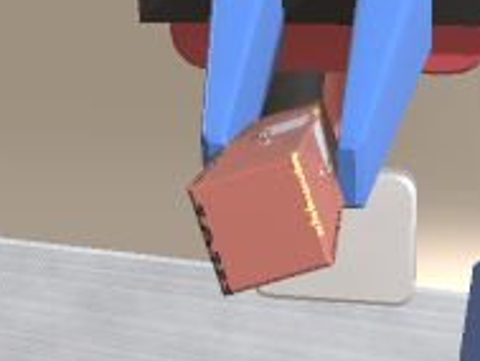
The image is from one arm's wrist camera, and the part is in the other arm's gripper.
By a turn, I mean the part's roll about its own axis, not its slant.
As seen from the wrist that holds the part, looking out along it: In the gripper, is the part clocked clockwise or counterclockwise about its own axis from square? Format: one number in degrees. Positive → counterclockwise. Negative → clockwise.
-19
